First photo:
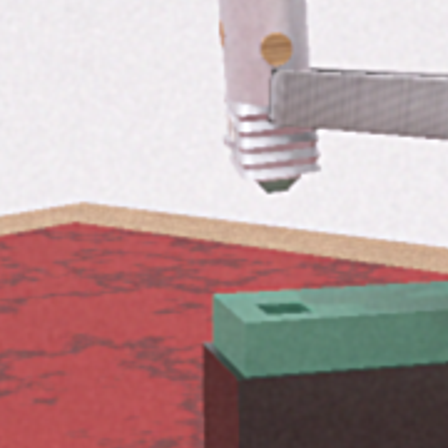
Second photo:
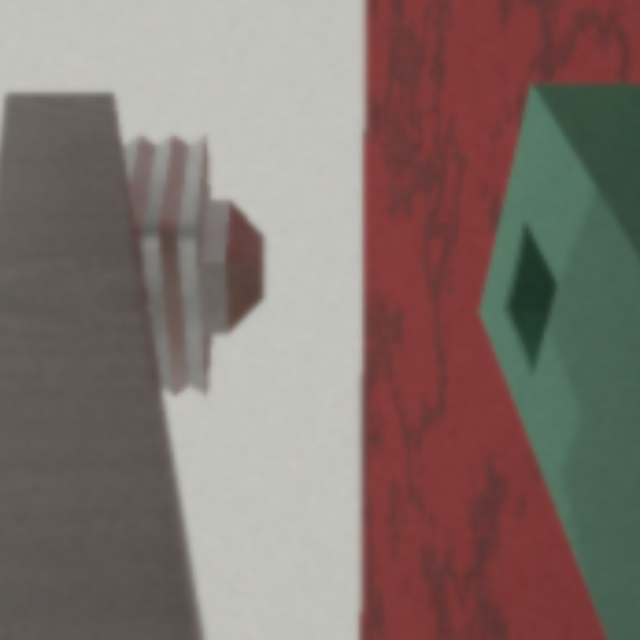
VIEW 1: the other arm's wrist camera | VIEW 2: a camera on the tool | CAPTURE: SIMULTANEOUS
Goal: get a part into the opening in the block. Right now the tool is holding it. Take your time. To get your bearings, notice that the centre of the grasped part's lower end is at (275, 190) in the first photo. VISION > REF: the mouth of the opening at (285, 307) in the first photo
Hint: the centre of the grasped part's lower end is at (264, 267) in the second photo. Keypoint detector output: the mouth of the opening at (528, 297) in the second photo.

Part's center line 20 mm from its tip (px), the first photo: (269, 102)
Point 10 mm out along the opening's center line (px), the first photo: (285, 266)
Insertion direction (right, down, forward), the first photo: [0.00, 0.95, 0.32]
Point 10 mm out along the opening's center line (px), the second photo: (432, 295)
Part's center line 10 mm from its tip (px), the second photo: (171, 266)
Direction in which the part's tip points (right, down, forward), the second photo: [0.98, 0.00, -0.20]
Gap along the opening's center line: 28 mm
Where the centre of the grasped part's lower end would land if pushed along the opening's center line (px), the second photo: (526, 273)
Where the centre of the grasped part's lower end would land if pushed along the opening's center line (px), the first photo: (274, 306)
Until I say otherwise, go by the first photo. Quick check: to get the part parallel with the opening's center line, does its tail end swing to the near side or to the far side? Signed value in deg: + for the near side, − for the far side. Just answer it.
-7
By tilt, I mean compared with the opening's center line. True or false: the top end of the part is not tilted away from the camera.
True
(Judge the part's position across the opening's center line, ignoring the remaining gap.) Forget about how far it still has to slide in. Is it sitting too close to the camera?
No
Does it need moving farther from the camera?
No.
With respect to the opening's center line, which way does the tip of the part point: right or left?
Right
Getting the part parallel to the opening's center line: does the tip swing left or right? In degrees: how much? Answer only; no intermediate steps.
4 degrees left
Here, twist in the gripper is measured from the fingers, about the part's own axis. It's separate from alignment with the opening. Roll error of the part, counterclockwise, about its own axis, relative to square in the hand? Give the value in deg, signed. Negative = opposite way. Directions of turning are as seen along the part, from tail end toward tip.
0
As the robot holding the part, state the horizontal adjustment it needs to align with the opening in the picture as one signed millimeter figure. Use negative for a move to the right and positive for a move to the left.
-2 mm
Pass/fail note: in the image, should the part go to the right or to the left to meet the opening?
To the right
